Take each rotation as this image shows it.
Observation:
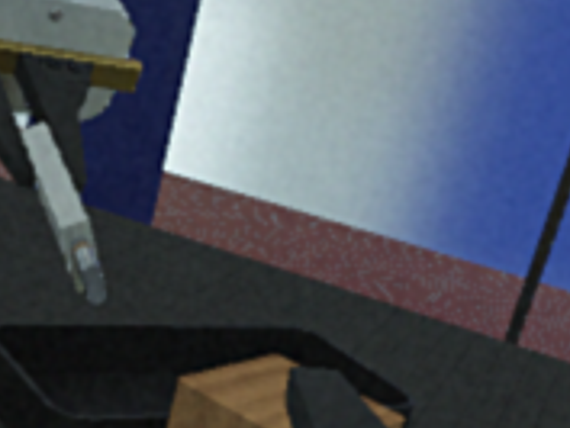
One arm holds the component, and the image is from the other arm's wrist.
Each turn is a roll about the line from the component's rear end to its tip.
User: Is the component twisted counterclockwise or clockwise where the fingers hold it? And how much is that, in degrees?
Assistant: Counterclockwise, 29°
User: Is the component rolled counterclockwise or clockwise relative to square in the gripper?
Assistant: Counterclockwise
